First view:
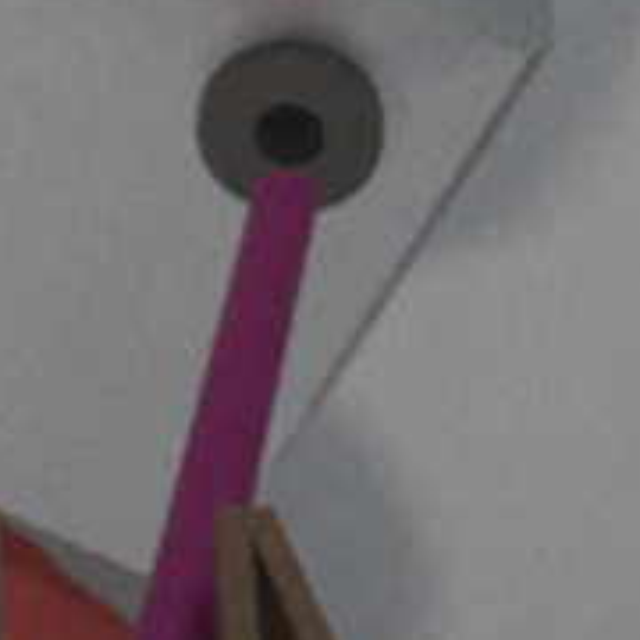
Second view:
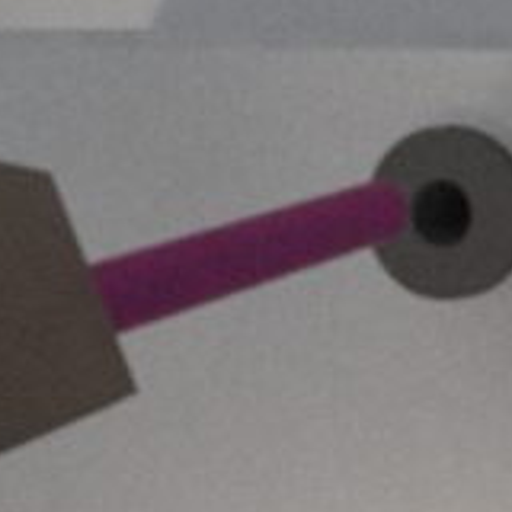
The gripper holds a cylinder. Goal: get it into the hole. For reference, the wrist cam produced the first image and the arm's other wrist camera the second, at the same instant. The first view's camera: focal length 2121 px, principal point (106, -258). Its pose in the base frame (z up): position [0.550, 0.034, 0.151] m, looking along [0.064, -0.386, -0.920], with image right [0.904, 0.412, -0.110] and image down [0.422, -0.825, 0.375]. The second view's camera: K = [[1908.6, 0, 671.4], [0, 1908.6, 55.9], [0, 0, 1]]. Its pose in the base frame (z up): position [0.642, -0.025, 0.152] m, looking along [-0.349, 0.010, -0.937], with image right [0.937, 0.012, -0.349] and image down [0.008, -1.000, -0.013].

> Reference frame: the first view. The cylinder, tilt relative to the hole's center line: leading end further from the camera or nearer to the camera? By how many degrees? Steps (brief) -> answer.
If it were straight, the cylinder would be seen about 34° from end-on
It's seen about 39° from end-on
Its rear end leans 39 - 34 = 5° further from the camera, so its leading end points nearer to the camera
So: nearer, 5°
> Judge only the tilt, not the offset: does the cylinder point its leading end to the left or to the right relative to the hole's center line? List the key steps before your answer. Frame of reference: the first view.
Leading end at (286, 196)
30 mm back along its center line: (192, 581)
If it were straight, that would be at (266, 554)
The difference has a component of 73.0 px to the left
At about 20.81 px/mm, that's 73.0 / 20.81 = 3.5 mm
Its rear end leans asin(3.5 / 30) = 7° that way, so its leading end points to the right
So: right
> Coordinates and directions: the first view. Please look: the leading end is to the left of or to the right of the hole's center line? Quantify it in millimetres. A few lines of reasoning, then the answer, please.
Leading end at (286, 196), hole at (289, 135)
Gap along the axis ≈ 8.0 mm
Pushed straight in, it lands at (290, 125)
Its miss has a component of 0.1 px to the right
Scale that way ≈ 15.59 px/mm
Offset = 0.1 / 15.59 = 0.0 mm
So: 0.0 mm
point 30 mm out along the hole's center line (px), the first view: (271, 453)
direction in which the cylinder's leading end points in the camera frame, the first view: [0.23, -0.44, 0.87]
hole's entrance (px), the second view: (441, 213)
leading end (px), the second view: (381, 210)
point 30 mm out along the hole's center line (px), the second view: (187, 248)
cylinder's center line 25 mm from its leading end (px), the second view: (122, 293)
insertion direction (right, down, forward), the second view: [0.35, 0.01, 0.94]
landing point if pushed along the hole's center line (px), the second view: (437, 203)
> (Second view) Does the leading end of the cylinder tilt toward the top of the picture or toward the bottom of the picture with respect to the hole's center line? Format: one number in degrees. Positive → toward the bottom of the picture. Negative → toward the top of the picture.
-6
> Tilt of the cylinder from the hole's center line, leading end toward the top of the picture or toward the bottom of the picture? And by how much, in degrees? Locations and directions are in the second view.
up, 6°
